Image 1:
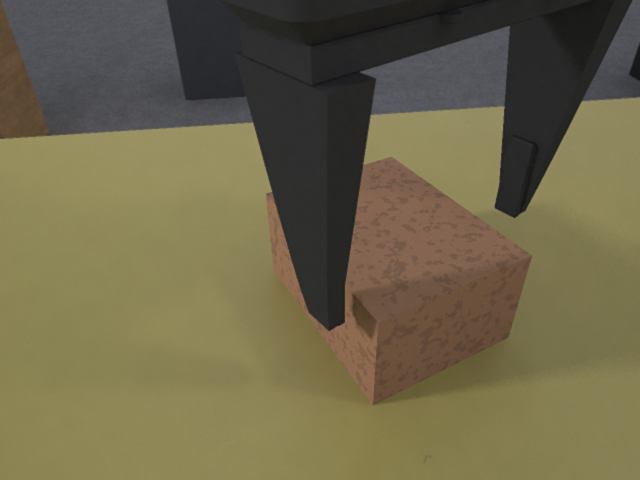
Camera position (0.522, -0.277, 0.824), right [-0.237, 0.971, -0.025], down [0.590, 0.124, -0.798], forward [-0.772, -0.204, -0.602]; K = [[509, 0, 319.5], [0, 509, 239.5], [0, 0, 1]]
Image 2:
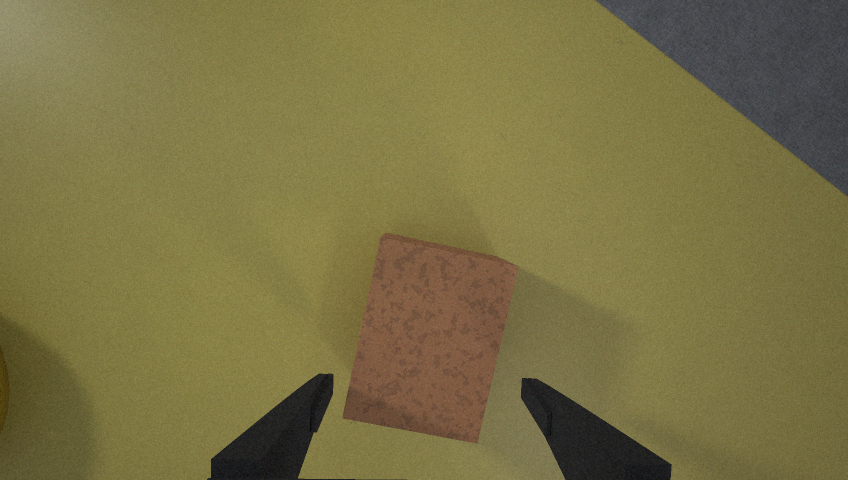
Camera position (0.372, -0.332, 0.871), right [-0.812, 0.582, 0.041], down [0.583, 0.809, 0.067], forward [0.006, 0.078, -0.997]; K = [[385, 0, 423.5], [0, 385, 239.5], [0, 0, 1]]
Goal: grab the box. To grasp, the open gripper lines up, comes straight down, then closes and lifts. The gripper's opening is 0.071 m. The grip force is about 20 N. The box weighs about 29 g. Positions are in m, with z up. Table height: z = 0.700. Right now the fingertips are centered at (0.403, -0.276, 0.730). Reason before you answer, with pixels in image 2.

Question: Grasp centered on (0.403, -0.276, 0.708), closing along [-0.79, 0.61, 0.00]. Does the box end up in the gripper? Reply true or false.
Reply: Open fingertips: (343, 361) and (506, 365)
Their height above the table: 0.008 m
Way in: clear.
The fingers overlap it by 0.026 m from their tips.
Width at the pads: 0.052 m
Once gripped, the pads press on it about 5° from head-on.
Weight: about 29 g
Center of mass: (427, 329), 0.018 m horizontally from the middle of where it's gripped
The pads can hold that.
Answer: true
